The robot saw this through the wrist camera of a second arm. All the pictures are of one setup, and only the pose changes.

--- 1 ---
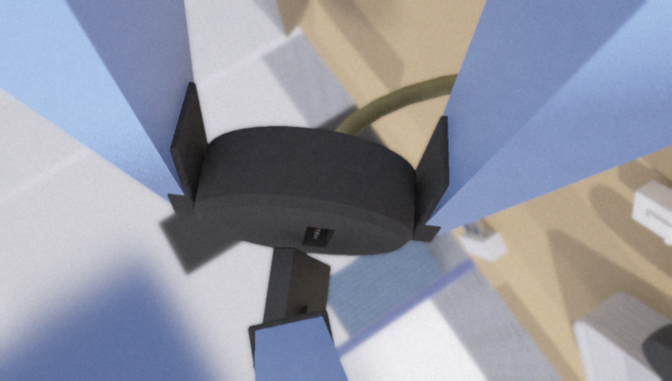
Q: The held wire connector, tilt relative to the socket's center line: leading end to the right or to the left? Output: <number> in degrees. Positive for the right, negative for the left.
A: 0

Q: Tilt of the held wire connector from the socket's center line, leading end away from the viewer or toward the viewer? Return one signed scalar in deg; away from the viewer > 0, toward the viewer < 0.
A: 0

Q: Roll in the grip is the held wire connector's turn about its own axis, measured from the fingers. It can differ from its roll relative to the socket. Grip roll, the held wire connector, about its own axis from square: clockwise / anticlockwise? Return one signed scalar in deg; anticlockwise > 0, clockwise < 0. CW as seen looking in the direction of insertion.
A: 30

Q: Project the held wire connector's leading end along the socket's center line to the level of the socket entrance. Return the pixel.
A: [306, 241]

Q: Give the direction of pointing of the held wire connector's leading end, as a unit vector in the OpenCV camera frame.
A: [0.11, -0.95, 0.30]

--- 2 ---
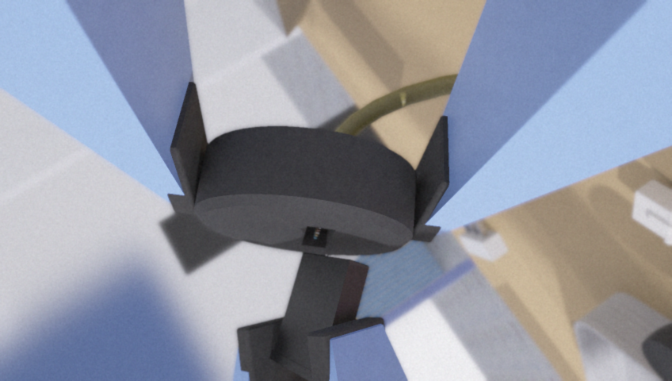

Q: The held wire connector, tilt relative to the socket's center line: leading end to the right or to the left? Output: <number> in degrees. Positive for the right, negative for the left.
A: 9

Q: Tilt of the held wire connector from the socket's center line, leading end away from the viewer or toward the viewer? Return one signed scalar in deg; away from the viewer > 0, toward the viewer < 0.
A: -5

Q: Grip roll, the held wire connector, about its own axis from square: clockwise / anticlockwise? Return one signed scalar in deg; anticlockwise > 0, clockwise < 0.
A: 4

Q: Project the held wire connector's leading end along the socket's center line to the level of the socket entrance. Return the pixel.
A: [336, 240]

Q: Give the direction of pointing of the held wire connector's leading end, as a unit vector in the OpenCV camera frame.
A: [0.27, -0.94, 0.21]

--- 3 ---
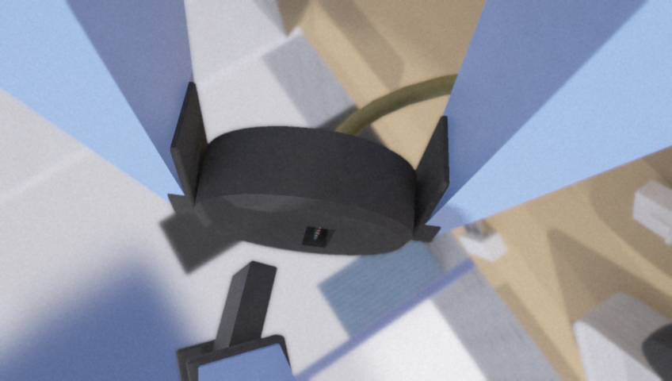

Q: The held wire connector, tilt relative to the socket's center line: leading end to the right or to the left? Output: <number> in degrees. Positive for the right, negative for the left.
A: 5

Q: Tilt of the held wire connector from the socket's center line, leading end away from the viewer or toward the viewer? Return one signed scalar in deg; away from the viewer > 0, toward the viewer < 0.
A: 4

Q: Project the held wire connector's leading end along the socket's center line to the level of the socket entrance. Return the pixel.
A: [260, 223]

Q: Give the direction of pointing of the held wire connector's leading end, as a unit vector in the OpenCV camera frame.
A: [0.19, -0.91, 0.37]

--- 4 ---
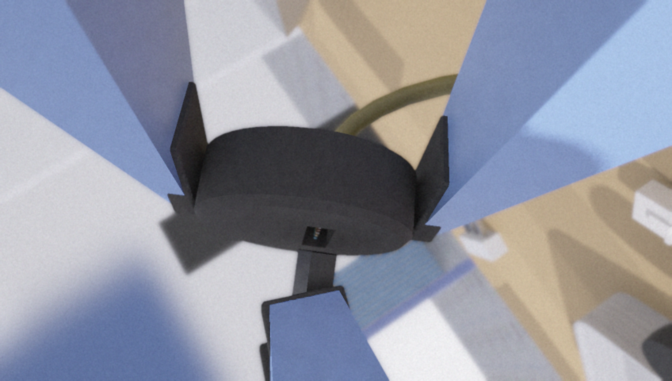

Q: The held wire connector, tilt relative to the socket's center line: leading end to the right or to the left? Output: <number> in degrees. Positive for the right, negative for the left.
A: 1

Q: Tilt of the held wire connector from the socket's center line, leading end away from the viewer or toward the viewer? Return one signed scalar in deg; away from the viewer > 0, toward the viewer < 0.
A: -11

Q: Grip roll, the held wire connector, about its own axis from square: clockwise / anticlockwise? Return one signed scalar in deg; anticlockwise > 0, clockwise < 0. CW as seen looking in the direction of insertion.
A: -7

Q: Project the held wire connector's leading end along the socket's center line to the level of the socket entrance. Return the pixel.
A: [317, 236]

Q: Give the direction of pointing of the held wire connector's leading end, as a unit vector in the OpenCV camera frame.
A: [0.13, -0.99, 0.12]

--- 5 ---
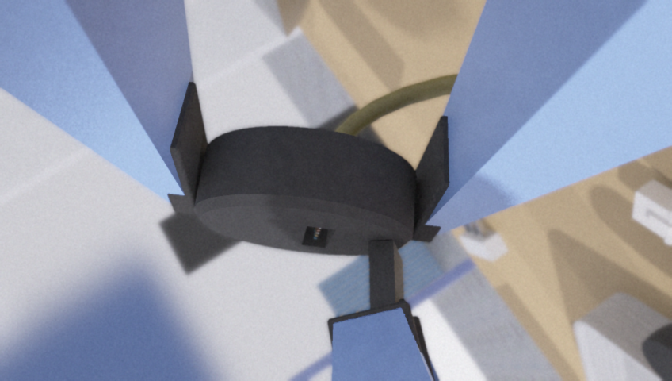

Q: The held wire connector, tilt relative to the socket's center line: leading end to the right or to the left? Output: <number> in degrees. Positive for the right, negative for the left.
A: -6

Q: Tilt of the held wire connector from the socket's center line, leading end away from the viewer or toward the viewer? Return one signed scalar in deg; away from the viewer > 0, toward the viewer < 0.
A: 2

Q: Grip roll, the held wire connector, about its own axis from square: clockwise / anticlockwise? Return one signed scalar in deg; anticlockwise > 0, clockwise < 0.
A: 0

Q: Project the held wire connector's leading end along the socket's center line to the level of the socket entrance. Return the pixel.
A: [387, 247]

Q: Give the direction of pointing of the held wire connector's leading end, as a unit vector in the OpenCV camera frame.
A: [0.00, -0.94, 0.34]

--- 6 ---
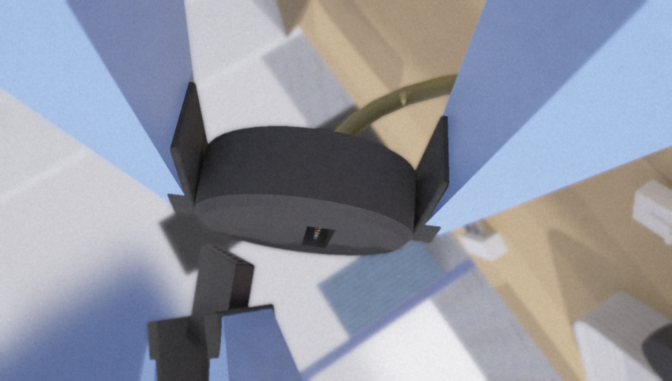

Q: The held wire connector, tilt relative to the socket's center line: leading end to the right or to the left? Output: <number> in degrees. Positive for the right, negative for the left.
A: 1

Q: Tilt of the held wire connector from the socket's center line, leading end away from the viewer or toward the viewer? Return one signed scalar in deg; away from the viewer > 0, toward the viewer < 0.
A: -21

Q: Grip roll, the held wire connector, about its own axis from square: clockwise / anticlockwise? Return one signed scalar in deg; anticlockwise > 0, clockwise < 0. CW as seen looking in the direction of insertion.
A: 6

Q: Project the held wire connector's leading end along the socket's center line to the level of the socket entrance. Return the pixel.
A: [229, 239]

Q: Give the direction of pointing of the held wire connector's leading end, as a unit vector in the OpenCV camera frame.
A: [0.17, -0.98, -0.05]

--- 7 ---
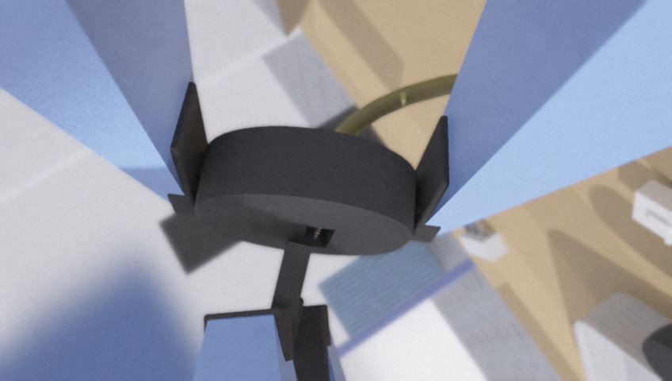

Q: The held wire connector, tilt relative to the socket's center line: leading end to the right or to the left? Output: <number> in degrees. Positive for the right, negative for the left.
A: 6

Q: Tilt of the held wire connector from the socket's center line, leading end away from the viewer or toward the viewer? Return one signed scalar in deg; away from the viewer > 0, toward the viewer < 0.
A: -10

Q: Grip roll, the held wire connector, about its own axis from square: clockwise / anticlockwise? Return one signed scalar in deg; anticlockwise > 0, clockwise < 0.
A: -22

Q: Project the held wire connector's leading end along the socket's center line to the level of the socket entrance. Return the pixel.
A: [299, 232]

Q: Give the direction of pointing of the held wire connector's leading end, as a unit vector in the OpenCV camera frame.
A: [0.22, -0.97, 0.13]

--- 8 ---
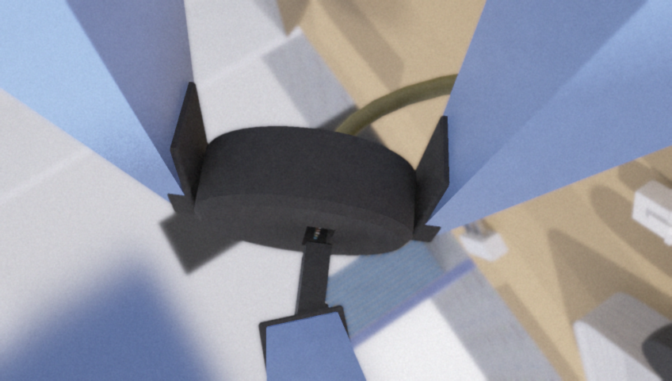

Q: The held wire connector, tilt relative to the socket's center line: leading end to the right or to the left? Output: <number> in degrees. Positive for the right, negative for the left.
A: 0

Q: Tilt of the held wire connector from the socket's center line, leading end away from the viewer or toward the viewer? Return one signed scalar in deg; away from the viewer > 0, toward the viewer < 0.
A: 0

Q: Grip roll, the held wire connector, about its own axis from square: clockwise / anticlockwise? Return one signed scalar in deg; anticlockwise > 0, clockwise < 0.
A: 0

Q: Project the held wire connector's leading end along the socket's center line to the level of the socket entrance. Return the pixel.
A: [317, 238]

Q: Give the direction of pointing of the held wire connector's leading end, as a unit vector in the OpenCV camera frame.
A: [0.11, -0.95, 0.30]
